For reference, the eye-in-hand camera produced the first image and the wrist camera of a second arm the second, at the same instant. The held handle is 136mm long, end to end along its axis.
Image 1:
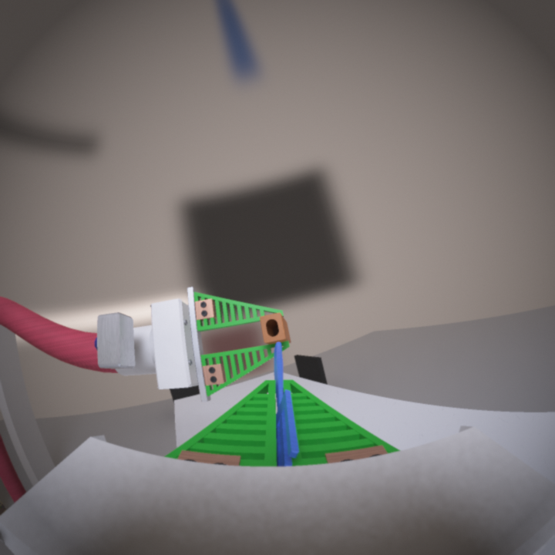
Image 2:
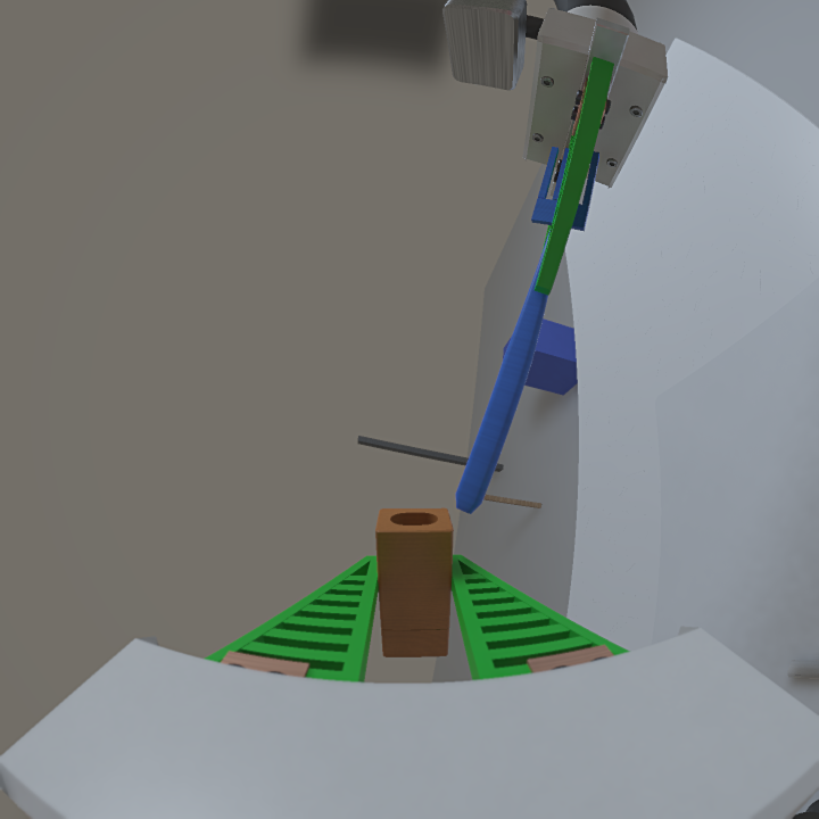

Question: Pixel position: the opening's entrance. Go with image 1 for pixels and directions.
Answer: (272, 327)
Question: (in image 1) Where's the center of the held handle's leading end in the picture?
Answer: (277, 346)
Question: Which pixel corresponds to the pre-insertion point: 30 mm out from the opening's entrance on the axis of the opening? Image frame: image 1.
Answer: (265, 322)
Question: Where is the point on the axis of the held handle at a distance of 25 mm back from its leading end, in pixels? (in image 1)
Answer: (278, 355)
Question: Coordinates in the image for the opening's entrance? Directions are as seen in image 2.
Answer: (414, 518)
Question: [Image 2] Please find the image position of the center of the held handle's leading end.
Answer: (463, 510)
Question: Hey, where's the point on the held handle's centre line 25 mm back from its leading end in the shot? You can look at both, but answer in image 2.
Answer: (493, 433)
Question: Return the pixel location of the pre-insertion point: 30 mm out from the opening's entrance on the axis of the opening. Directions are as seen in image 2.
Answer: (413, 418)
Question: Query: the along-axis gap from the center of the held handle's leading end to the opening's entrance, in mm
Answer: 1.7 mm
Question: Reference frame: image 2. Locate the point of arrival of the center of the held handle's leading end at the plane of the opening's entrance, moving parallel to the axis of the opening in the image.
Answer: (463, 515)
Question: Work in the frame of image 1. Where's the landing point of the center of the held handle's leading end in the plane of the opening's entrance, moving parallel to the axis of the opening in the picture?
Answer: (277, 346)
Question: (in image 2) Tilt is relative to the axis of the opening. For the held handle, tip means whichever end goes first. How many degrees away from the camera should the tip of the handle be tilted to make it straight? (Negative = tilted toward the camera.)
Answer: 6.6°
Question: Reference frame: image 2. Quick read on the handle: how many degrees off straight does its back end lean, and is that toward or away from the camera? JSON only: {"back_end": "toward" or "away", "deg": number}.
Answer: {"back_end": "away", "deg": 6.6}
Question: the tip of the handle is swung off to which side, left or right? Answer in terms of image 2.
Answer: left
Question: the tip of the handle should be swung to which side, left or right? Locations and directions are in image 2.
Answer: right
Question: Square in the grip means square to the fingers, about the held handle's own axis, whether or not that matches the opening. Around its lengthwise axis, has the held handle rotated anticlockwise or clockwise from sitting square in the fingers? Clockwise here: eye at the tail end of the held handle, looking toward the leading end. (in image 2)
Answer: clockwise
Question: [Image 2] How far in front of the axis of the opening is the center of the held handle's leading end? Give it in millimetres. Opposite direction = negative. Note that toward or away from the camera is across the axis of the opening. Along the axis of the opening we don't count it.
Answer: -2.8
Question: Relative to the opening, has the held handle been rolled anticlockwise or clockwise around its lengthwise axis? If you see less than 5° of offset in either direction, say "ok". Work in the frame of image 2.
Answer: clockwise
